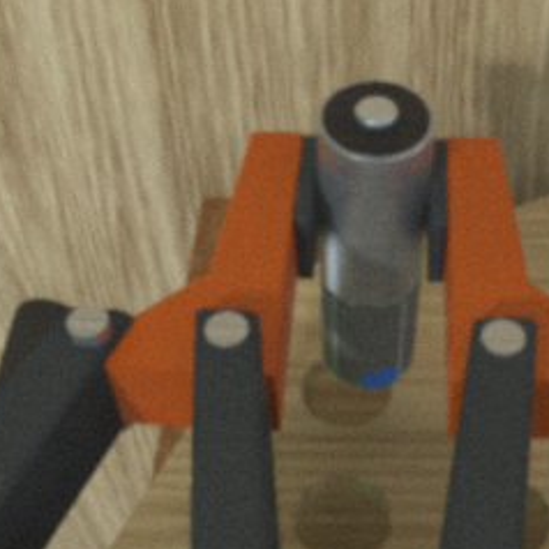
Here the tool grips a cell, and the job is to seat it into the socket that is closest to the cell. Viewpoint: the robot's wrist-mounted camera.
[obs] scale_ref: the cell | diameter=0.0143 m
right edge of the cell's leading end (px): (413, 350)
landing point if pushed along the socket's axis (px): (368, 379)
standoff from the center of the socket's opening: 7.7 mm
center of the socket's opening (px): (346, 388)
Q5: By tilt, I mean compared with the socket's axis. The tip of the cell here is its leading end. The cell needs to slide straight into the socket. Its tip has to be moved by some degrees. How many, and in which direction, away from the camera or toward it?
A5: 4 degrees, toward the camera.
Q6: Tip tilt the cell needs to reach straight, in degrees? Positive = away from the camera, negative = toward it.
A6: -4°
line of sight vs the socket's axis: 35°
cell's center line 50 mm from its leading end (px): (376, 116)
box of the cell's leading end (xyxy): [322, 314, 413, 389]
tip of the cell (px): (368, 351)
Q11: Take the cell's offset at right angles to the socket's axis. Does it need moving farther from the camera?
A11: No.
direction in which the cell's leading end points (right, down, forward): [-0.05, 0.70, 0.71]
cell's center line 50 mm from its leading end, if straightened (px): (369, 99)
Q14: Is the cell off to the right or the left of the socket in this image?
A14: The right
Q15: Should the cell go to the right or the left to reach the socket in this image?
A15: The left
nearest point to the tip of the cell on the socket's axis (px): (345, 360)
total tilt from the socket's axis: 4°
